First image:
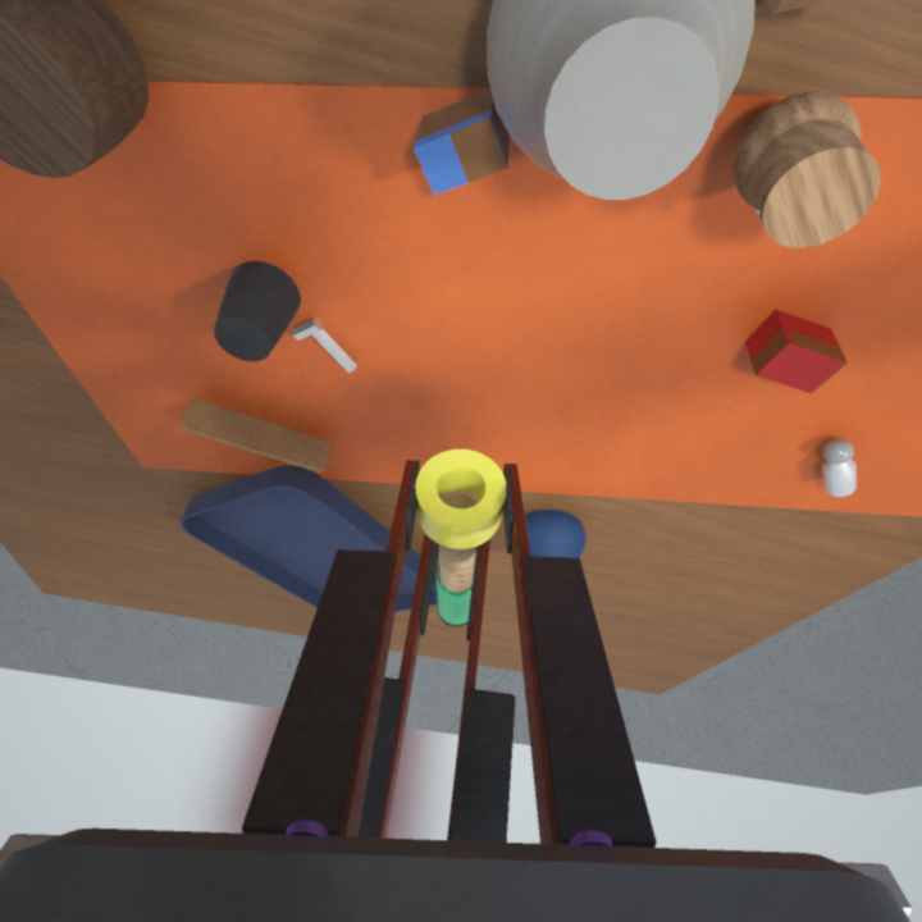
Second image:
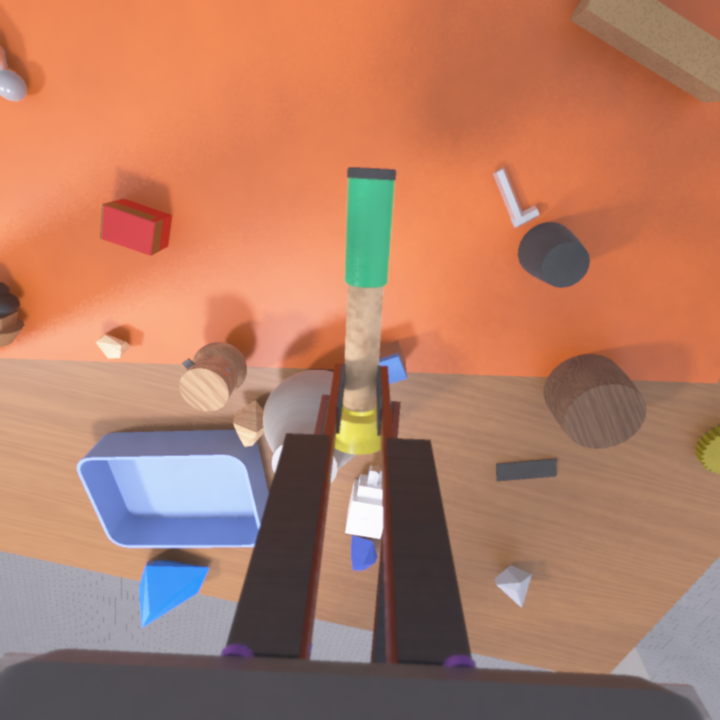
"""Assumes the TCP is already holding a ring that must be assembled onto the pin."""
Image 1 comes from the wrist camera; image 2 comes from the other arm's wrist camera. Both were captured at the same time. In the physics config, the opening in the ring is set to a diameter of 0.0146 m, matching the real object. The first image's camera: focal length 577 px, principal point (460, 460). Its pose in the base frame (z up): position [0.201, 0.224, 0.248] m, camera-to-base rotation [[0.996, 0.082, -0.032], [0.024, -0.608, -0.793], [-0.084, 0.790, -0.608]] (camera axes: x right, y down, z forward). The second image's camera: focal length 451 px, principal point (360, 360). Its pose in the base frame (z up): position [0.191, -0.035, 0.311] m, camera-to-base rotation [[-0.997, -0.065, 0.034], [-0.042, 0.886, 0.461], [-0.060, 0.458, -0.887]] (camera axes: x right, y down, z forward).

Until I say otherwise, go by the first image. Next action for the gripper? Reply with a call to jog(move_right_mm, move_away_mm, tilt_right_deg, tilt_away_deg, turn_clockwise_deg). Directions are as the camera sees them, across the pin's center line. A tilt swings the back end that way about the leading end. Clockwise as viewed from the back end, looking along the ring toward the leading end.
jog(0.0, -0.2, -1, 0, 0)
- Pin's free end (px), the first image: (459, 513)
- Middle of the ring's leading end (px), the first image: (459, 510)
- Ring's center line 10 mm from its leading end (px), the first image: (460, 494)
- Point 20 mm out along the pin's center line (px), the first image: (460, 480)
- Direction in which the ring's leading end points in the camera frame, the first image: [-0.03, 0.54, 0.84]
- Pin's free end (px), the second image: (359, 404)
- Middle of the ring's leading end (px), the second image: (359, 407)
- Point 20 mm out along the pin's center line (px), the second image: (357, 444)
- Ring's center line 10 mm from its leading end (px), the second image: (358, 427)
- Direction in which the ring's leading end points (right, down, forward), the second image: [0.06, -0.92, -0.39]
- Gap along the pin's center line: 1.5 mm
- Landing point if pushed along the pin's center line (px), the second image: (359, 404)
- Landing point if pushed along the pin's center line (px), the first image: (459, 512)

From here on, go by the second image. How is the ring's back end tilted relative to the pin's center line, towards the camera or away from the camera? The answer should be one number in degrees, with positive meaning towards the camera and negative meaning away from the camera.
0
